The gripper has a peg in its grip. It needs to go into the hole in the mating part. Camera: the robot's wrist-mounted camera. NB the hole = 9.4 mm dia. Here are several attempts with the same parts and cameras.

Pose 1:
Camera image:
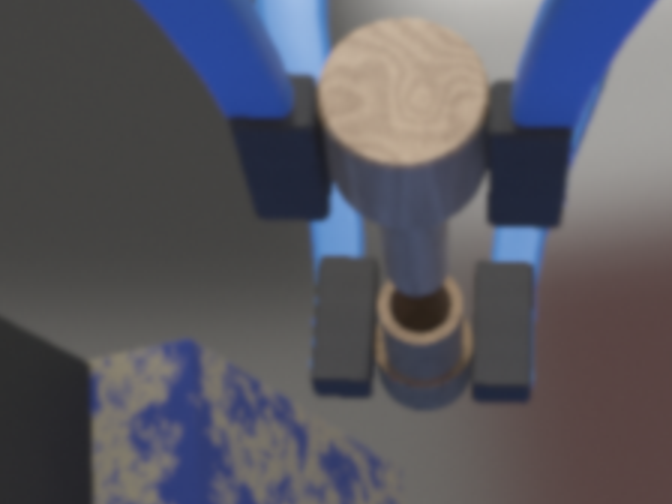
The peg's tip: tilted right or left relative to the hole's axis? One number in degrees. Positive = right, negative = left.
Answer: 0.0

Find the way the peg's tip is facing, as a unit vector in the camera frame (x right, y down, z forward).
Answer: [-0.01, 0.28, 0.96]

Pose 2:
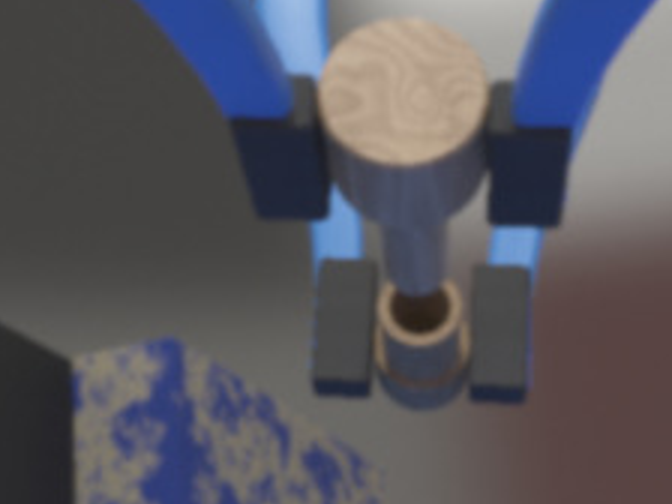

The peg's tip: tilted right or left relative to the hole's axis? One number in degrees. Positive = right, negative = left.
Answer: 0.8

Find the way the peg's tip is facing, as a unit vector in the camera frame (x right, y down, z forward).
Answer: [-0.01, 0.28, 0.96]

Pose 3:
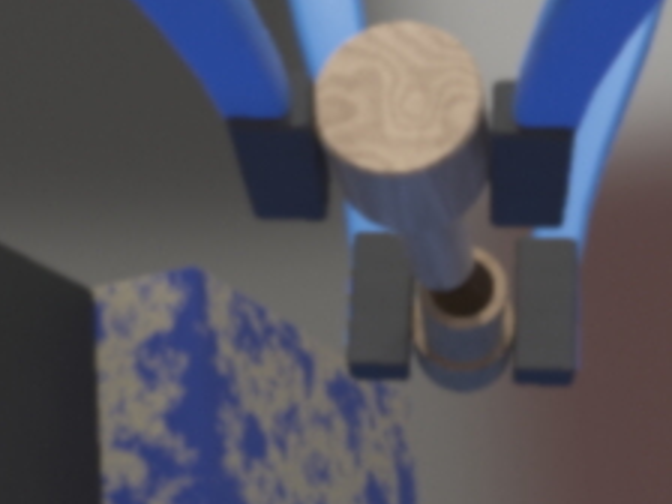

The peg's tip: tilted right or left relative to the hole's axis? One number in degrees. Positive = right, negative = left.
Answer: 5.3

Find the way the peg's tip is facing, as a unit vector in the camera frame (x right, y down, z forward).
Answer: [0.09, 0.24, 0.97]

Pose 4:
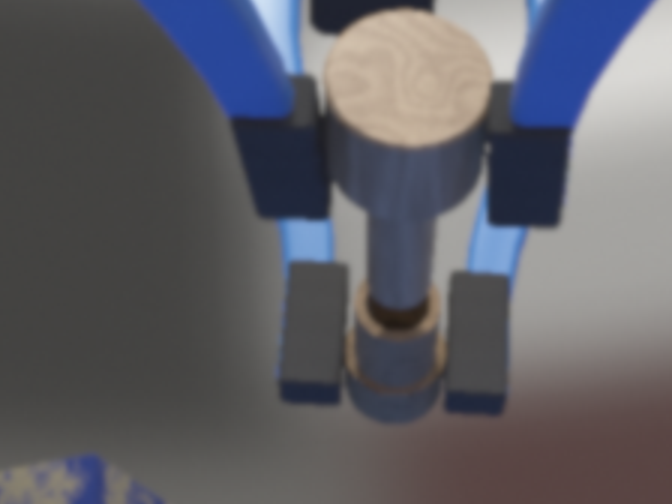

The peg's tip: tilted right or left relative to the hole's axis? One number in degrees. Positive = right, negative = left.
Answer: 0.1

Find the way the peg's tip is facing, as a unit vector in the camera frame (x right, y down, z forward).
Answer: [-0.08, 0.37, 0.93]

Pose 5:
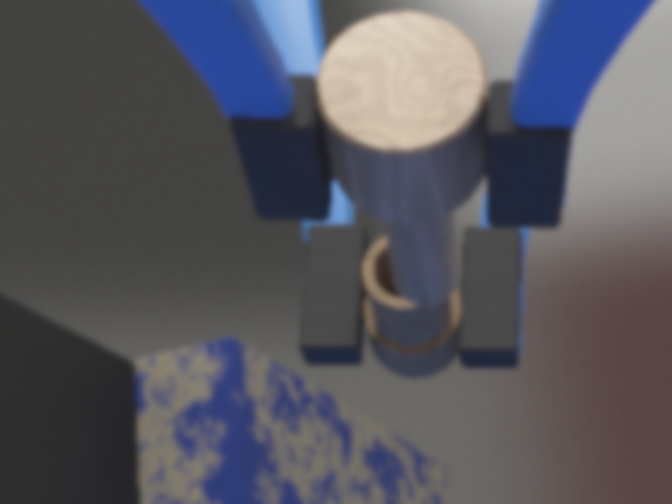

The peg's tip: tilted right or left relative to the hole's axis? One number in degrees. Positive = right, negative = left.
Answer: -0.8

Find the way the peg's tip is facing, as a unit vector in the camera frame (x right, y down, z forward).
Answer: [0.03, 0.35, 0.94]

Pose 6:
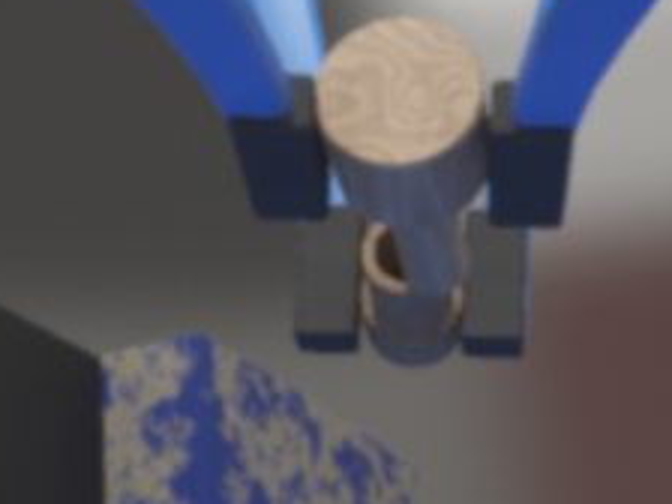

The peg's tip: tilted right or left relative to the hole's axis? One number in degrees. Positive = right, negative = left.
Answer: 3.4

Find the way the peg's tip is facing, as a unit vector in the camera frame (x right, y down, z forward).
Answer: [0.06, 0.28, 0.96]
